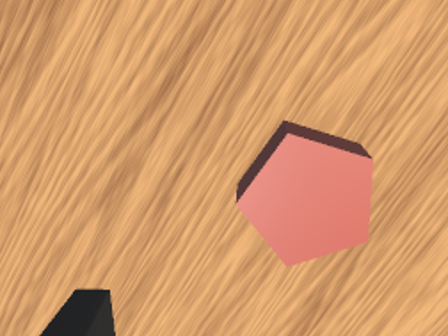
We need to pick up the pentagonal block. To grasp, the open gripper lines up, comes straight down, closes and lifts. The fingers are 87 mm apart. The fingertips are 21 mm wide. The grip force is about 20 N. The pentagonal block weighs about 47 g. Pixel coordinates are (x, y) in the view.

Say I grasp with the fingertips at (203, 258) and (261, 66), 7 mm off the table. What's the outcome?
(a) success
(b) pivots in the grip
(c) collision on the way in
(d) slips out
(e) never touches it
d
